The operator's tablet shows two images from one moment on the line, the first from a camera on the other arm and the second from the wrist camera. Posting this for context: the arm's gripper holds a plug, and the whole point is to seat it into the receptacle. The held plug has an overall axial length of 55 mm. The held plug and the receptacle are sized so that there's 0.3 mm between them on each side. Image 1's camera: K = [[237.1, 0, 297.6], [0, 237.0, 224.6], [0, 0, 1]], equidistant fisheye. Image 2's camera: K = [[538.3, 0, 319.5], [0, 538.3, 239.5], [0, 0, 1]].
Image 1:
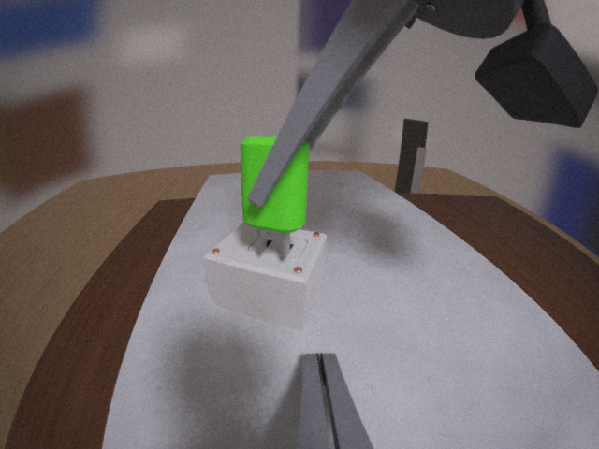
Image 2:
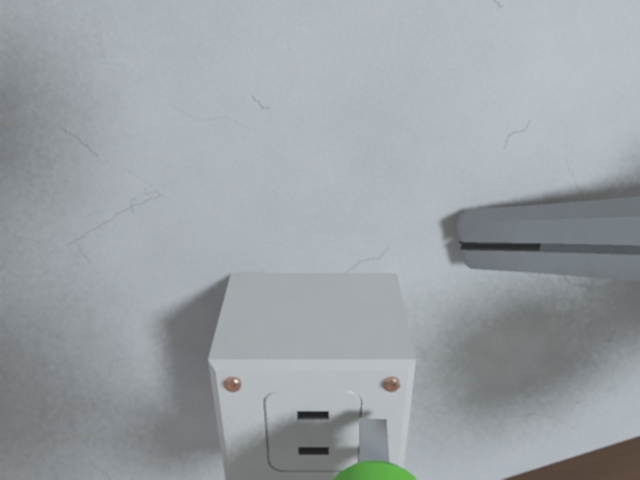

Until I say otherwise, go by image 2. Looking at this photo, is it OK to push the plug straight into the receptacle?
Not yet. Tilt the plug's back end 3° to the right, pivoting on its tip. Move the plug 14.0 mm to the left and 2.7 mm further from the camera. Then guide it straight in.
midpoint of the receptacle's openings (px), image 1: (278, 245)
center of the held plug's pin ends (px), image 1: (274, 253)
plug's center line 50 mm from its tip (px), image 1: (274, 149)
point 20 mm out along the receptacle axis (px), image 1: (277, 212)
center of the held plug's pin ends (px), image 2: (371, 438)
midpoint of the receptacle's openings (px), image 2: (313, 433)
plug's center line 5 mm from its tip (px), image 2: (372, 456)
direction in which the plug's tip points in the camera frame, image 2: [0.05, -0.50, 0.86]
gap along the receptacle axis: 4.2 mm
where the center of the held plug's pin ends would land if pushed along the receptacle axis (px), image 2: (370, 424)
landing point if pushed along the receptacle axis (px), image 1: (274, 260)
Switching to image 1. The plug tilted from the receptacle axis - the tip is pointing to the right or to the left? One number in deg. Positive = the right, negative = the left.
-1
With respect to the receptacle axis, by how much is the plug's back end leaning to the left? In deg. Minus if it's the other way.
-1
